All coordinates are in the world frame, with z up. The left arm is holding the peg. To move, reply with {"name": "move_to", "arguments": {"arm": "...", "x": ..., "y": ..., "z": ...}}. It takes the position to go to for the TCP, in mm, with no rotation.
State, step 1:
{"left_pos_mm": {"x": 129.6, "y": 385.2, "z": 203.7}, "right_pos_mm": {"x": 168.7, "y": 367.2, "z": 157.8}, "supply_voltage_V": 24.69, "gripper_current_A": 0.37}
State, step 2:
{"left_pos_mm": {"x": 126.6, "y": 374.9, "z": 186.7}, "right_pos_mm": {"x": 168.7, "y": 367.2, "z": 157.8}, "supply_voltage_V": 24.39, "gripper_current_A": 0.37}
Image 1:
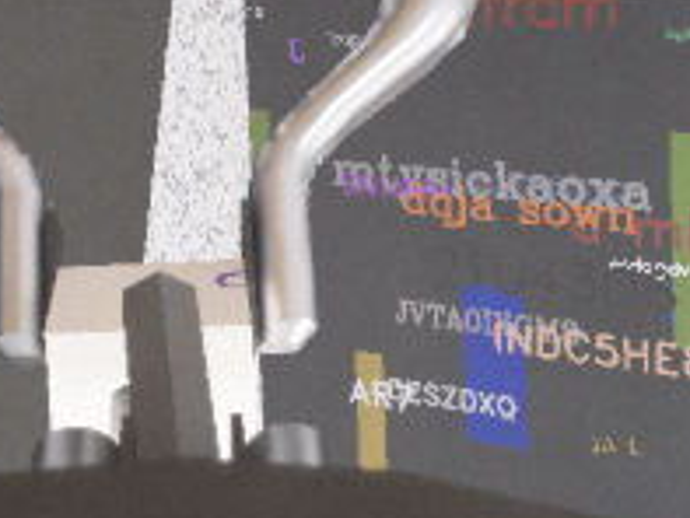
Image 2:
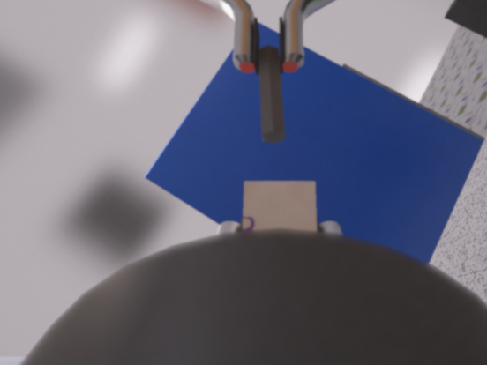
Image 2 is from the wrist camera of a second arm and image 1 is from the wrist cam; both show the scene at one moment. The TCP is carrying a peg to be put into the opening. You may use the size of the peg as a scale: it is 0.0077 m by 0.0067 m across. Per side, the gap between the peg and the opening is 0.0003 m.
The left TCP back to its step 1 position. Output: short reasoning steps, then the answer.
Now at {"x": 126.6, "y": 374.9, "z": 186.7}
Move by {"x": 3.0, "y": 10.3, "z": 17.0}
x: 126.6 + 3.0 = 129.6
y: 374.9 + 10.3 = 385.2
z: 186.7 + 17.0 = 203.7
So: {"name": "move_to", "arguments": {"arm": "left", "x": 129.6, "y": 385.2, "z": 203.7}}
